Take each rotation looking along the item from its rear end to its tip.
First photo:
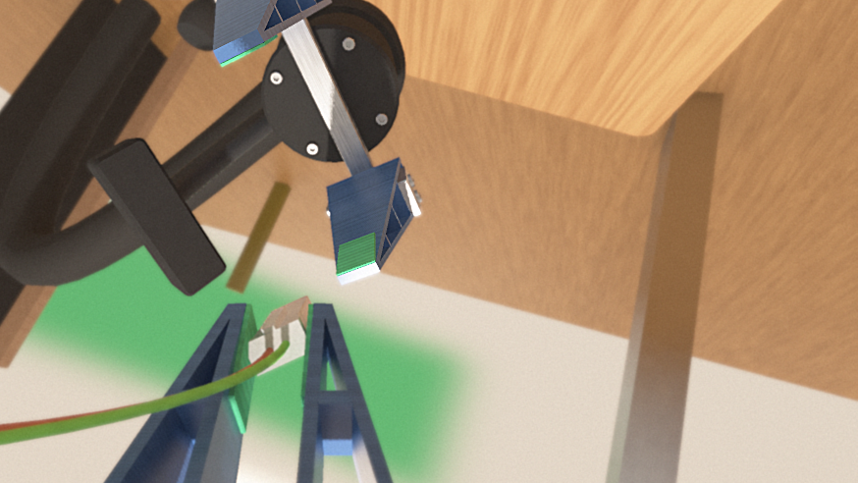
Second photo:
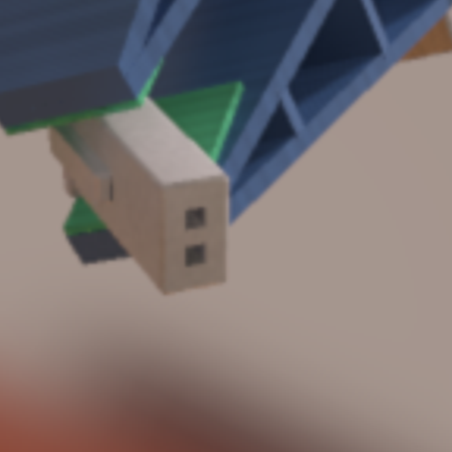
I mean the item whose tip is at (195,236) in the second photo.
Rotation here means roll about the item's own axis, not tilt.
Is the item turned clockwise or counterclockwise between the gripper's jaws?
counterclockwise

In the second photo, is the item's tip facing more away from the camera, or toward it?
toward

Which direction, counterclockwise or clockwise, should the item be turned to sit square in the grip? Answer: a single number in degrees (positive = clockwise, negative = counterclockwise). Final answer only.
25
